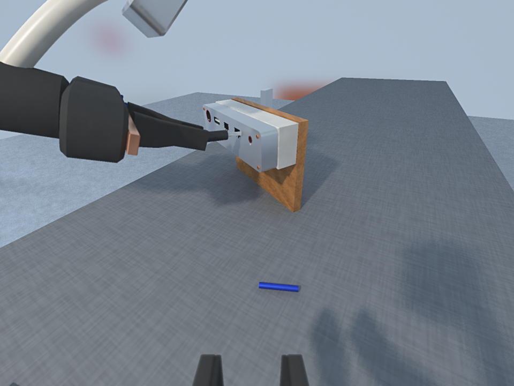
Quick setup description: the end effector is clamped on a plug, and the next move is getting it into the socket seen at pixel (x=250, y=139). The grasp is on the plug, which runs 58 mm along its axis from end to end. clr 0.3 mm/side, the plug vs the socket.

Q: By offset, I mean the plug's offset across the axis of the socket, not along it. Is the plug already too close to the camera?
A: No

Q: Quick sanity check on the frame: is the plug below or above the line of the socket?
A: Above

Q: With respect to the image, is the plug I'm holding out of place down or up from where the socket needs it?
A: up

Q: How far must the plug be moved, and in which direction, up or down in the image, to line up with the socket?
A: 8.1 mm down

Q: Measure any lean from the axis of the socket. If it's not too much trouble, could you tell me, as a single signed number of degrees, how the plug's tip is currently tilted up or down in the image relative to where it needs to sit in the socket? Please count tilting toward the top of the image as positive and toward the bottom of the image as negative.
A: -5°
